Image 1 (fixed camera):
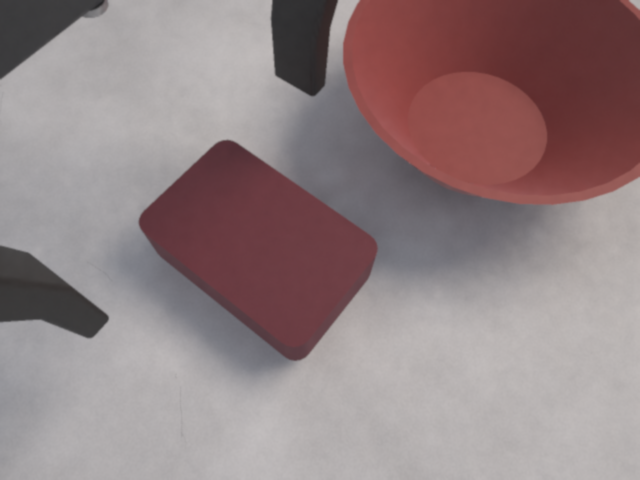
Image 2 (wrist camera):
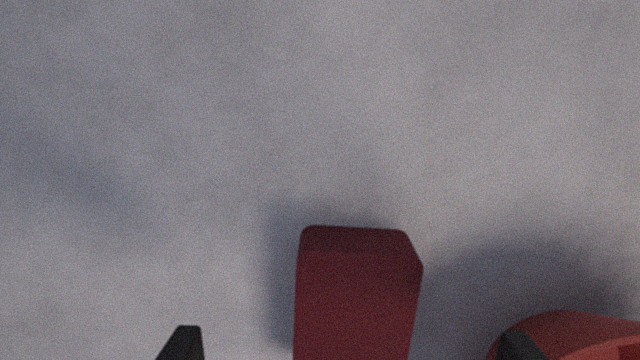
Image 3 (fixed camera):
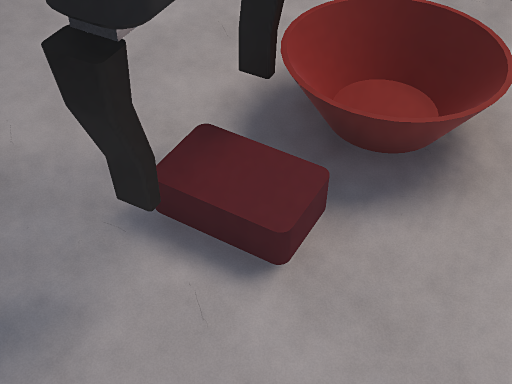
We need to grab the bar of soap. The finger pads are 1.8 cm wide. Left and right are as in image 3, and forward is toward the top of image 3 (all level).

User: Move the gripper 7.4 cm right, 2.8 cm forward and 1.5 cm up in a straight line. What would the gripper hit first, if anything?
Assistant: Nothing
